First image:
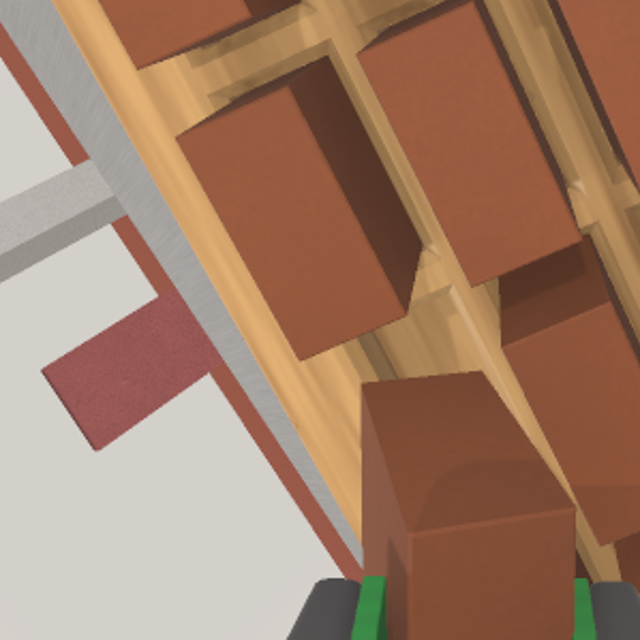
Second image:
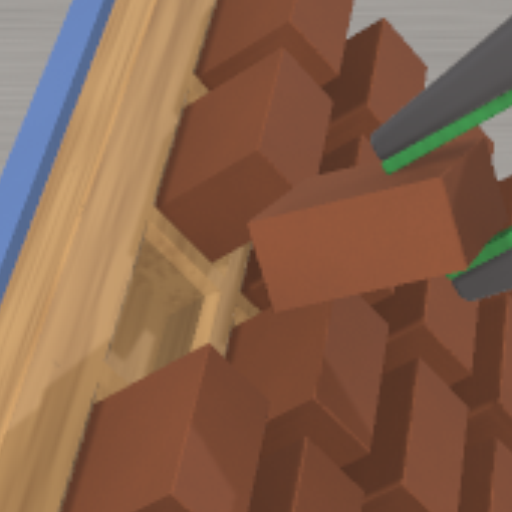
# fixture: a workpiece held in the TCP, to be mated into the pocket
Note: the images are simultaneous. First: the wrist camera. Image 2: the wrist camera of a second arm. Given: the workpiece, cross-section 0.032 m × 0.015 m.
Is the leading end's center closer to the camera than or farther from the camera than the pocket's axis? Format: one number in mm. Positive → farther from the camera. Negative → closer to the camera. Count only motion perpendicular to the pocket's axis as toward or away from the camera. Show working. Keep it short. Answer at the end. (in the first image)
The first image: leading end at [422, 499], pocket at [446, 407]
The second image: leading end at [289, 242], pocket at [165, 324]
Let g be the gap along the axis, d the offset away from the first image's camera, and s the offset to the right in the first image
s ≈ -1.9 mm
In the first image it looks 11.0 mm out along the axis: 0.51 g + 0.86 d + 0.01 s = 11.0
In the second image it looks 24.2 mm out along the axis: 0.83 g - 0.55 d - 0.01 s = 24.2
Solving: g = 27.0 mm, d = -3.2 mm
So: -3.2
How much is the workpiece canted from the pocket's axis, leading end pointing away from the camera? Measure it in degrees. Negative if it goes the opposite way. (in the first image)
8
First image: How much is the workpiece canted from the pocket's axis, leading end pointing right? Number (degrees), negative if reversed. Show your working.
Leading end at [422, 499]
20 mm back along its center line: [459, 601]
If it were straight, that would be at [407, 626]
The difference has a component of 49.8 px right
At about 9.86 px/mm, that's 49.8 / 9.86 = 5.1 mm
Its back end leans asin(5.1 / 20) = 15° that way, so its leading end points left
So: -15
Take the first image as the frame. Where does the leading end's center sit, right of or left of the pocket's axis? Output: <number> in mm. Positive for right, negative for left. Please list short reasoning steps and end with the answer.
Leading end at [422, 499], pocket at [446, 407]
Gap along the axis ≈ 26.9 mm
Pushed straight in, it lands at [435, 388]
Its miss has a component of 12.4 px left
Scale that way ≈ 6.43 px/mm
Offset = 12.4 / 6.43 = 1.9 mm
So: -1.9
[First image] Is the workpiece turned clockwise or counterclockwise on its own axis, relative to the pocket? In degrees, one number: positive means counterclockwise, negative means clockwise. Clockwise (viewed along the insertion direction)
-26
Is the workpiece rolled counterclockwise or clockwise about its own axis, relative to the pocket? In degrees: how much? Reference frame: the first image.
clockwise, 26°
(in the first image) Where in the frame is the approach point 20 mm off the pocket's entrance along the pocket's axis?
[438, 488]
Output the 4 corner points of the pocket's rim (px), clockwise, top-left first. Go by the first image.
[352, 339], [447, 298], [535, 473], [444, 510]
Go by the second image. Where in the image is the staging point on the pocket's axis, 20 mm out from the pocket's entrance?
[254, 275]
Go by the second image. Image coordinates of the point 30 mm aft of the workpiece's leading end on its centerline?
[460, 203]
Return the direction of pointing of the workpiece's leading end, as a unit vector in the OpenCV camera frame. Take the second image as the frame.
[-0.93, 0.21, 0.30]
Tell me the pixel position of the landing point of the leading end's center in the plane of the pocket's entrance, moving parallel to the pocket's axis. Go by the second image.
[169, 309]
